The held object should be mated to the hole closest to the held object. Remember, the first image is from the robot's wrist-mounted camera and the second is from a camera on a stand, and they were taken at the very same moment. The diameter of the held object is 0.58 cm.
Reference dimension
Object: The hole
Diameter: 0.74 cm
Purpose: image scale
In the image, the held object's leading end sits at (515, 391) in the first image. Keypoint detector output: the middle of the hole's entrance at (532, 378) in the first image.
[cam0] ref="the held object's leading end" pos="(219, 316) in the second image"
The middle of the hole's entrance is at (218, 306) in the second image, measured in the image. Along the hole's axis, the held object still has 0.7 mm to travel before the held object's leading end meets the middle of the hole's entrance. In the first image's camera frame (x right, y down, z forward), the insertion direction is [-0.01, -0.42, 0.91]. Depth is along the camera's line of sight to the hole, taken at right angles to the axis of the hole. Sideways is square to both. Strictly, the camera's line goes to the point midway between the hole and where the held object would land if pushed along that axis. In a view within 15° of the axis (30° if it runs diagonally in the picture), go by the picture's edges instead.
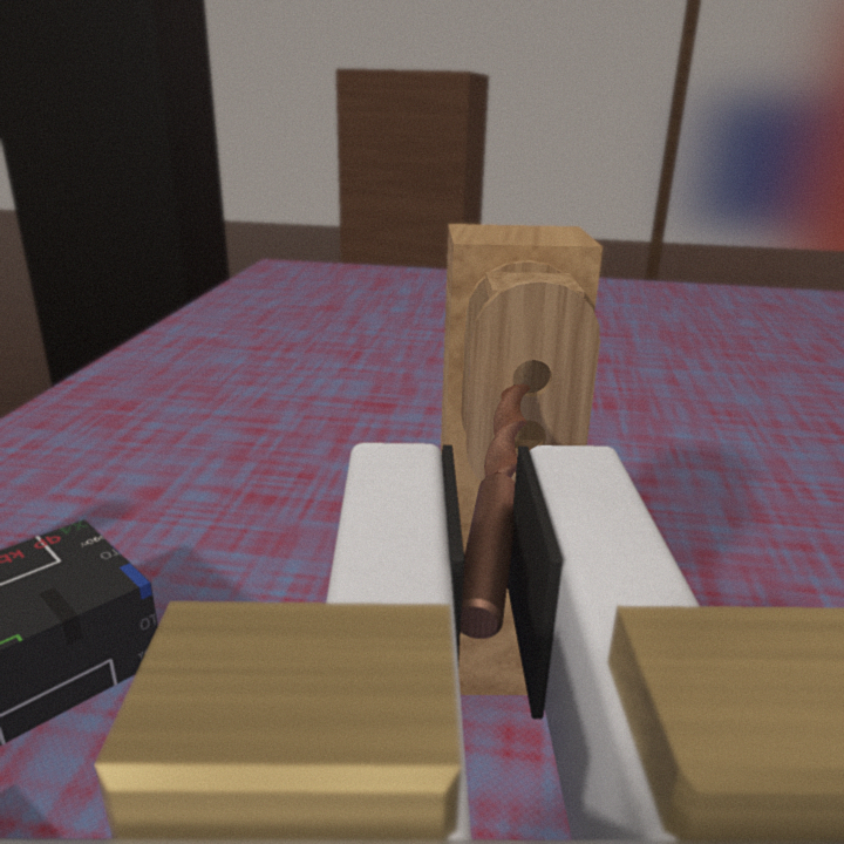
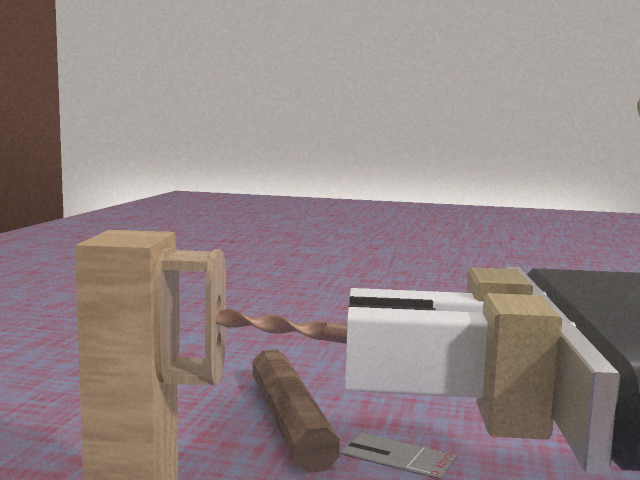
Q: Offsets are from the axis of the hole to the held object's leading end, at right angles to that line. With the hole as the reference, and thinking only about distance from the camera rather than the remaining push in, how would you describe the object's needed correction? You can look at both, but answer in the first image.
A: Closer to the camera
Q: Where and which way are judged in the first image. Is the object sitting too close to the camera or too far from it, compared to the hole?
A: Too far
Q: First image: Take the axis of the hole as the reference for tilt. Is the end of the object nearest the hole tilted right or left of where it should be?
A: right
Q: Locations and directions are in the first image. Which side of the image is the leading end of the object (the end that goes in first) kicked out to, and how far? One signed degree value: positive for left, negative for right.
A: -10.9°
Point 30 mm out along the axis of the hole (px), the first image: (562, 451)
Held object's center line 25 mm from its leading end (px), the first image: (504, 456)
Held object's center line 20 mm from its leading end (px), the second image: (279, 324)
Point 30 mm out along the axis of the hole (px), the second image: (312, 310)
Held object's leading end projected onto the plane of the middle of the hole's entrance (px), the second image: (216, 316)
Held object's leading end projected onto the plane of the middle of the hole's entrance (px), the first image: (514, 390)
